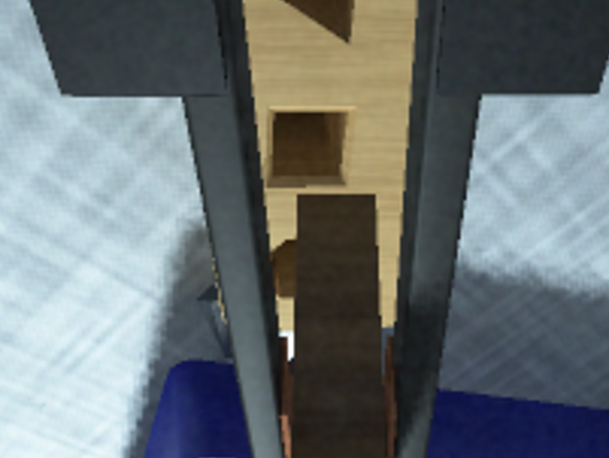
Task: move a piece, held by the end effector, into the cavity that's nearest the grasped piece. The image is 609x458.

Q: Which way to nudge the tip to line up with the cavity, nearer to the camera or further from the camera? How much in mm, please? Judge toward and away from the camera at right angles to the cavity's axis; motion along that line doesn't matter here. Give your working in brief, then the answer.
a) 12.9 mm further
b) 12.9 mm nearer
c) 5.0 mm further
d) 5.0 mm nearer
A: Tip at (337, 226), cavity at (309, 149)
Gap along the axis ≈ 31.2 mm
Pushed straight in, it lands at (312, 127)
Its miss has a component of 20.0 px nearer to the camera
Scale that way ≈ 3.98 px/mm
Offset = 20.0 / 3.98 = 5.0 mm
=> c
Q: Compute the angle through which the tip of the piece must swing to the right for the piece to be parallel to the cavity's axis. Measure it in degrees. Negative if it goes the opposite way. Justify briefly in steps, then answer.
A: Tip at (337, 226)
50 mm back along its center line: (338, 407)
If it were straight, that would be at (385, 417)
The difference has a component of 42.0 px to the left
At about 5.42 px/mm, that's 42.0 / 5.42 = 7.7 mm
Its tail end leans asin(7.7 / 50) = 9° that way, so its tip points to the right
=> -9
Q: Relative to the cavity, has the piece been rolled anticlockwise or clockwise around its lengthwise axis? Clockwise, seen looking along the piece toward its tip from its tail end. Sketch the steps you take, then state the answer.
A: Across its tip, its midline runs from (299, 227) to (374, 226)
Matched to the cavity, that would run from (299, 223) to (374, 230)
So it's rolled about 7° anticlockwise
=> Anticlockwise
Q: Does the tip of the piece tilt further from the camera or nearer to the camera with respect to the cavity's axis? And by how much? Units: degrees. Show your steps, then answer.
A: Tip at (337, 226)
50 mm back along its center line: (338, 407)
If it were straight, that would be at (385, 417)
The difference has a component of 17.7 px nearer to the camera
At about 3.35 px/mm, that's 17.7 / 3.35 = 5.3 mm
Its tail end leans asin(5.3 / 50) = 6° that way, so its tip points further from the camera
=> 6 degrees further
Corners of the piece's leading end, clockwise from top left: (297, 192), (375, 192), (374, 258), (301, 258)
